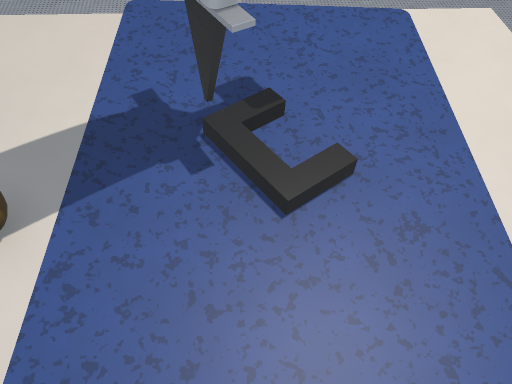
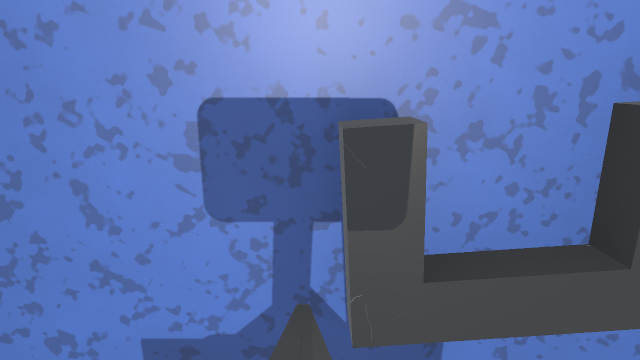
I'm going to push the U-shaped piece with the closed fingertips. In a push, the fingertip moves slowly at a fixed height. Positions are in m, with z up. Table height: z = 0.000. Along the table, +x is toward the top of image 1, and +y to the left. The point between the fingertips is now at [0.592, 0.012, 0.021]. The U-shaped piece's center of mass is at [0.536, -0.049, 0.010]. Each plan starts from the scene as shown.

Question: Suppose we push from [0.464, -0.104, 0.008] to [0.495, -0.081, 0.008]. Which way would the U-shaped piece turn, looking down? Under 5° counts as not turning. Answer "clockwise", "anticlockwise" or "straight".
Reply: straight

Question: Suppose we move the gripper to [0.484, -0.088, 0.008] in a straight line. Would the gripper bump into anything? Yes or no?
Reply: Yes

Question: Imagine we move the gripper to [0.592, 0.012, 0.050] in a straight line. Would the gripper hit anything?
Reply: No

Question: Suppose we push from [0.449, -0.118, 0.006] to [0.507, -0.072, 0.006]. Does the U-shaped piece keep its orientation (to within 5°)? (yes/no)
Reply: yes

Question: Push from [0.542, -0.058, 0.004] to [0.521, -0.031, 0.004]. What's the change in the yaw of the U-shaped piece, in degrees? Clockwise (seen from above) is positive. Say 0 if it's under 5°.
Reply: 0

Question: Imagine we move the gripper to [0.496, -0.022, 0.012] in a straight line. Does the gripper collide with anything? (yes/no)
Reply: yes

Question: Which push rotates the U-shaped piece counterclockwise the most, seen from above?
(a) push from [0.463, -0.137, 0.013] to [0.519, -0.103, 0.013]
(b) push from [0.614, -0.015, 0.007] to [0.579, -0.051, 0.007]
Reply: (a)

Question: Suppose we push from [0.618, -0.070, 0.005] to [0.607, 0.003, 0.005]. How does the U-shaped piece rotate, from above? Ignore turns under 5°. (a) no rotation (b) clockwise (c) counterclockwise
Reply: c
